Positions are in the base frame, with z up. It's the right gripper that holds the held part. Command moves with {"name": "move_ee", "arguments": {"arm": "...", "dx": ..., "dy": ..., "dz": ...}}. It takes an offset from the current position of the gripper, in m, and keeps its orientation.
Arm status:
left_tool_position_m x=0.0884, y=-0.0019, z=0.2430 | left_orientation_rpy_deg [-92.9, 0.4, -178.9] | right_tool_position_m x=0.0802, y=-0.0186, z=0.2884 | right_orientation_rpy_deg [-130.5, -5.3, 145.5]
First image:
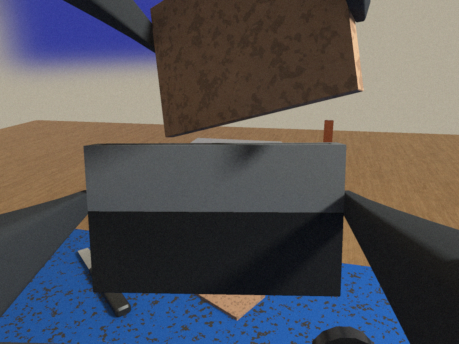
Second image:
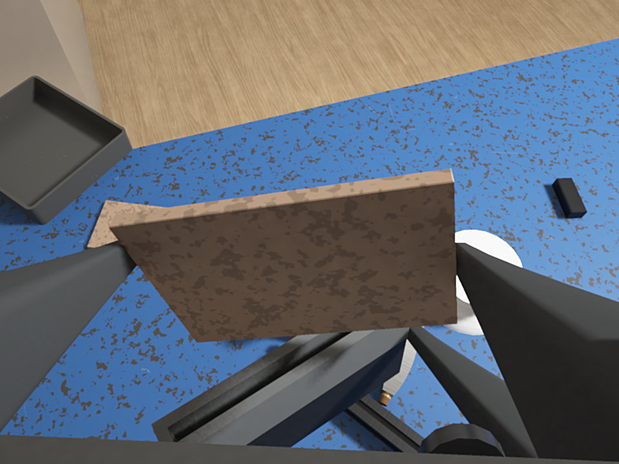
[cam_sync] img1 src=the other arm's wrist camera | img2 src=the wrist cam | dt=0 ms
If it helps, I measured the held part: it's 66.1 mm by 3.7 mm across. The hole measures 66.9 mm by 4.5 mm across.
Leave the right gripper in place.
{"name": "move_ee", "arguments": {"arm": "right", "dx": 0.0000, "dy": 0.0000, "dz": 0.0000}}
